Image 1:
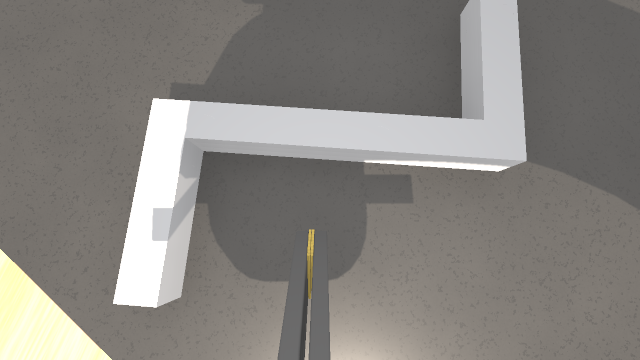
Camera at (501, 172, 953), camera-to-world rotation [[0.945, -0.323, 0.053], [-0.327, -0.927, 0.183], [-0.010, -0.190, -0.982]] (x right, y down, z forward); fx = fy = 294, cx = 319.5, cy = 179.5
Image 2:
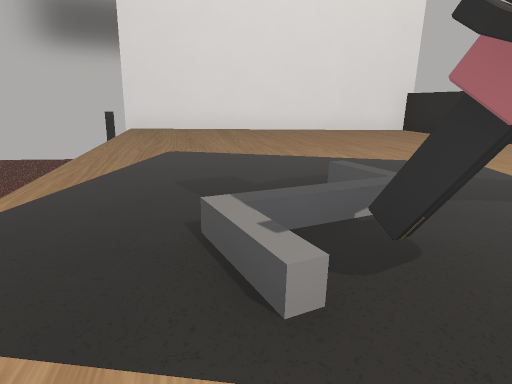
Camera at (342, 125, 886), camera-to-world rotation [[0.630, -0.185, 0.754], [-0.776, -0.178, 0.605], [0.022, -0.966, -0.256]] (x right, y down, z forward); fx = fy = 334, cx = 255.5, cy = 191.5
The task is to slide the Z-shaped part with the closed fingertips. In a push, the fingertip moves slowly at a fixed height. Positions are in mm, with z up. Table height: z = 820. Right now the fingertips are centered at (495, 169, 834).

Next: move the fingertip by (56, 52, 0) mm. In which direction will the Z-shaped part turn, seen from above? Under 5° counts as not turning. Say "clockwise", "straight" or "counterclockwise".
counterclockwise

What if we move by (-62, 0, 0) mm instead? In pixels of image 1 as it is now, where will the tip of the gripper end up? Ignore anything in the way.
(158, 304)

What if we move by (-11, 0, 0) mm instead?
(284, 259)

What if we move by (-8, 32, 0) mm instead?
(268, 182)

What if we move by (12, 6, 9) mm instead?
(336, 225)
